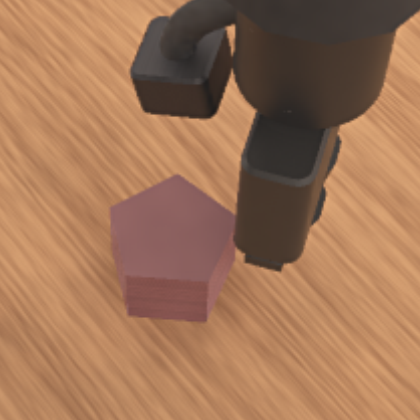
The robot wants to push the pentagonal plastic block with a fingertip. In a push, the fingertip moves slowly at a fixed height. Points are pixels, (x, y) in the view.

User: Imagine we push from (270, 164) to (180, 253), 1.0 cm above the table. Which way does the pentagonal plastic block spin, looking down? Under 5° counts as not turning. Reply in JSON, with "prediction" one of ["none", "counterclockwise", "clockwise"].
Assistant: {"prediction": "none"}
